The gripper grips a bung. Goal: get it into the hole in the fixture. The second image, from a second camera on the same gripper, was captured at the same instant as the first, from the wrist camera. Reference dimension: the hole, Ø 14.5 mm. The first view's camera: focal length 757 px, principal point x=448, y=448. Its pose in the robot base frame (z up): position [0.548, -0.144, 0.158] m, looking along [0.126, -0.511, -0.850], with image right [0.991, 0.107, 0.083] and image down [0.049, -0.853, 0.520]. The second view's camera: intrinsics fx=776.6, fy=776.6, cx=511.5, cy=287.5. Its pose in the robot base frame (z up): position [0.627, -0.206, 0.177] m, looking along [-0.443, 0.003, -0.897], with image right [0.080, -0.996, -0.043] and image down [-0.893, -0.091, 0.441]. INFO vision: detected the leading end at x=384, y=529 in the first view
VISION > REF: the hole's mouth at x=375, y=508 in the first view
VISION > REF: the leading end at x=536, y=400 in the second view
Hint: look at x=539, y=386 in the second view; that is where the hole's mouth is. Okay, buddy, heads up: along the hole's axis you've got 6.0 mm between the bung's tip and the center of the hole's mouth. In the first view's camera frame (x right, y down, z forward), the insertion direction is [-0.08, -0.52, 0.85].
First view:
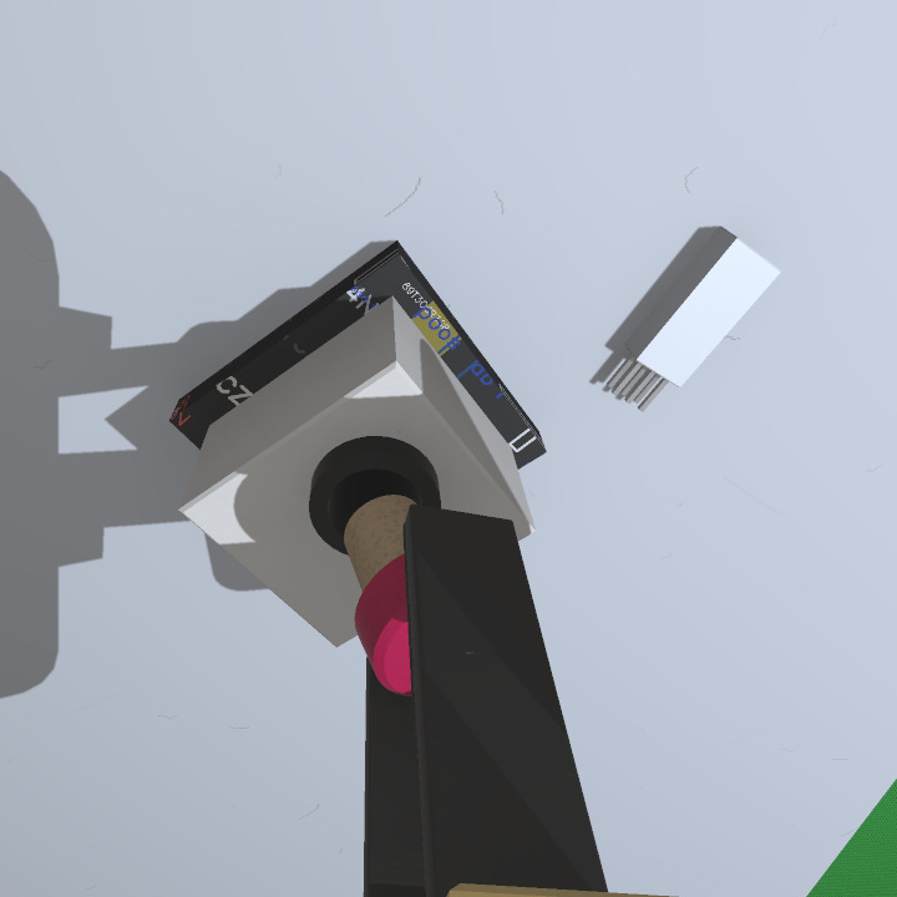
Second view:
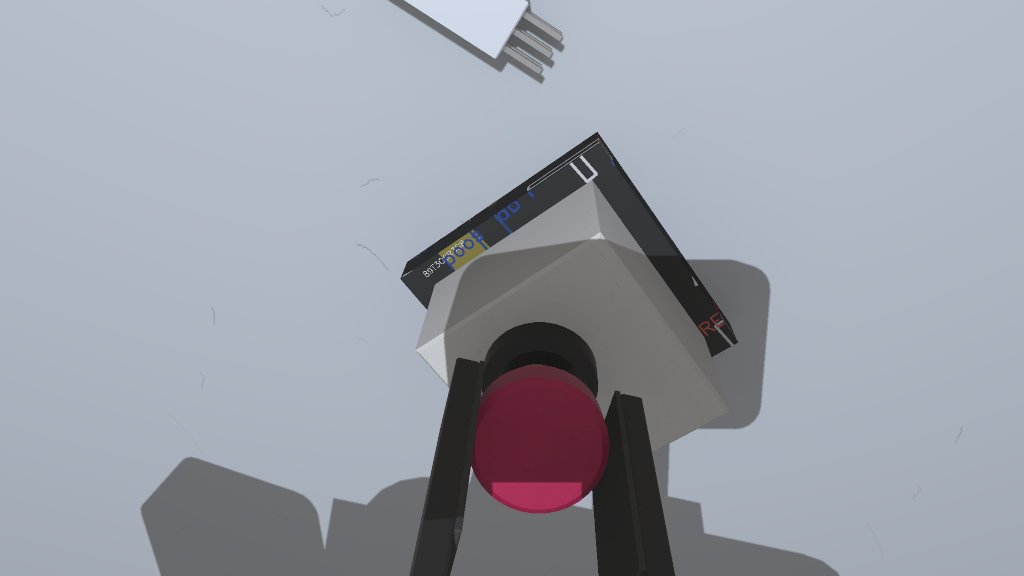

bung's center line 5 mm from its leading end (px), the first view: x=395, y=550
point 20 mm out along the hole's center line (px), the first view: x=375, y=598
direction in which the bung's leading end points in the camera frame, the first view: [-0.40, -0.50, 0.76]
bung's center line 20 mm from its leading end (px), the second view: x=538, y=438
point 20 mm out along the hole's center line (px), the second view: x=538, y=460
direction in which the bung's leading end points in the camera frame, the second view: [0.02, -0.13, 0.99]
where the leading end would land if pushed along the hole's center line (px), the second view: x=536, y=380
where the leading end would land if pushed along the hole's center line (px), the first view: x=383, y=505
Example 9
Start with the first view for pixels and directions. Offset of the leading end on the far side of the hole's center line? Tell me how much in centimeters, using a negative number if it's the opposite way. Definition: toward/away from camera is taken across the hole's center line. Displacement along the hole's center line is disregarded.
-0.1
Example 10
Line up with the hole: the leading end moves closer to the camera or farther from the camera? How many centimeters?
farther, 0.1 cm
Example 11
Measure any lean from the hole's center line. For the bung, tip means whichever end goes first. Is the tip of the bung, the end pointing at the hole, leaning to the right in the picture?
No
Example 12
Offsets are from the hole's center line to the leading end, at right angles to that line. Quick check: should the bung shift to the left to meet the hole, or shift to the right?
It should shift to the left.
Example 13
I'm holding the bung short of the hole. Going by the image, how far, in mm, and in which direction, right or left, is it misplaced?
1 mm, right
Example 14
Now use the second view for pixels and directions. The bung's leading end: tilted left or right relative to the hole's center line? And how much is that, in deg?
left, 1 deg
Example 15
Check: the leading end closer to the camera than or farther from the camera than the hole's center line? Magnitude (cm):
closer, 0.1 cm
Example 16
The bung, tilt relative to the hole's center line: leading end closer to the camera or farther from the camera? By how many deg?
farther, 19 deg
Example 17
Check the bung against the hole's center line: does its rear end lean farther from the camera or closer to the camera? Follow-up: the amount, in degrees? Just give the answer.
closer, 19 deg
